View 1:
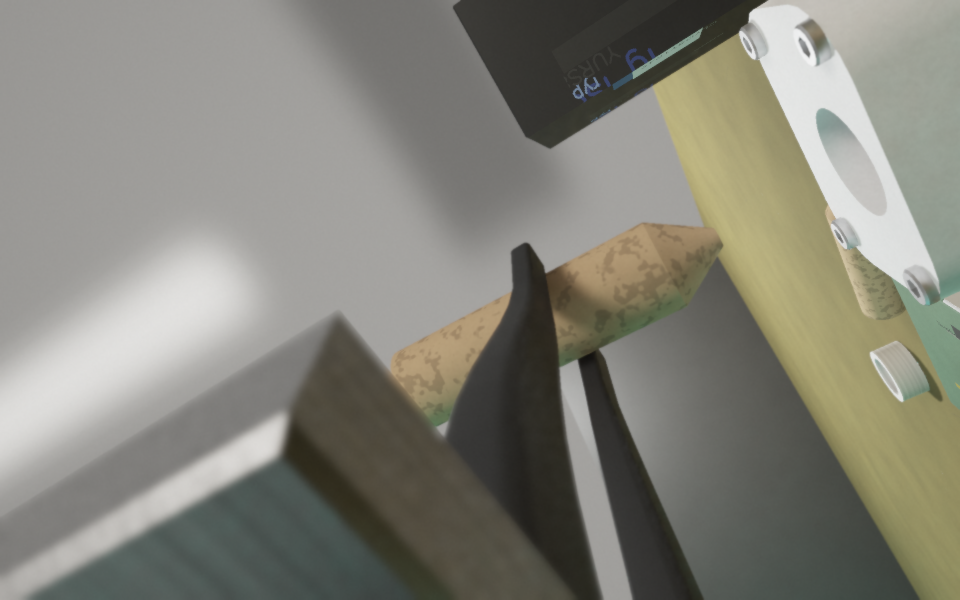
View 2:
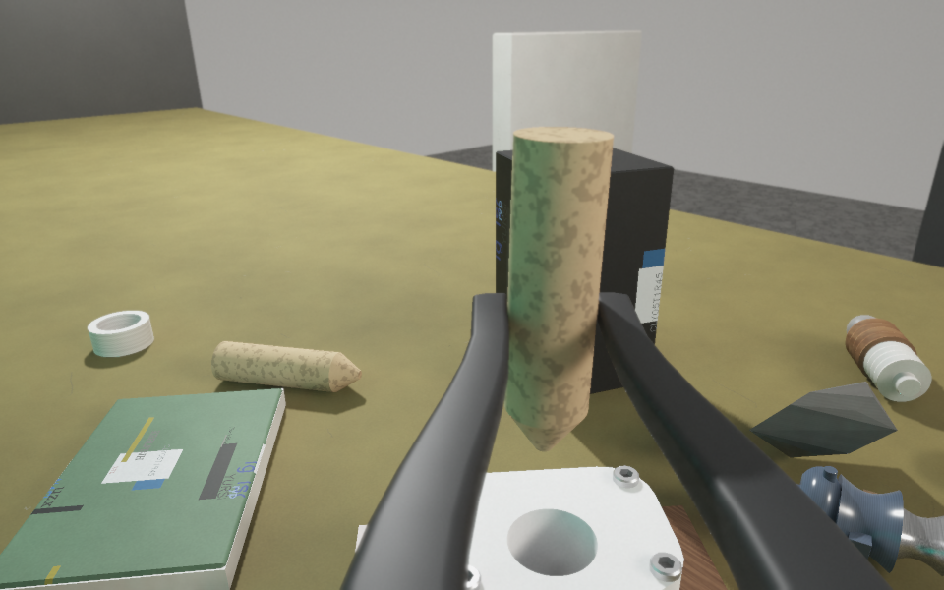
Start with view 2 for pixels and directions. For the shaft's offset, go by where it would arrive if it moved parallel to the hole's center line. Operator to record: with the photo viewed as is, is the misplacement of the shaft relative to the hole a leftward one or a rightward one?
Leftward
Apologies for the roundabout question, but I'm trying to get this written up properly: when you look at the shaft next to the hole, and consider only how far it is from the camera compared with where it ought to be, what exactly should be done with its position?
Move it closer to the camera
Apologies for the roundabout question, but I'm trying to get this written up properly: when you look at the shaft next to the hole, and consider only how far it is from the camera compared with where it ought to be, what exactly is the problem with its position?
It's too far from the camera
